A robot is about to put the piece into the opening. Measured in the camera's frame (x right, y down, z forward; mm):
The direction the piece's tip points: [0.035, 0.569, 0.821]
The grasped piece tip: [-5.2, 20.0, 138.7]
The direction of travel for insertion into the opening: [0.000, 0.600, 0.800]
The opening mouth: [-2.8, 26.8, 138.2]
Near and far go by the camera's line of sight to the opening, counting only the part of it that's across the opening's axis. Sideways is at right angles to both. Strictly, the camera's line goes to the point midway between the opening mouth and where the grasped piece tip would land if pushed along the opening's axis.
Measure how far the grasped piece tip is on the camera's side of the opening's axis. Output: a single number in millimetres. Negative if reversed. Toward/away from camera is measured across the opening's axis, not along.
-6

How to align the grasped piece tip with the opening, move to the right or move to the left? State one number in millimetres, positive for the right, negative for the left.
2

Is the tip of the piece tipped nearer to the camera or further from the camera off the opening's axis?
Further

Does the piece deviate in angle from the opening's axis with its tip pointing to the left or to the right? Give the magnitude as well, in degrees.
2° right
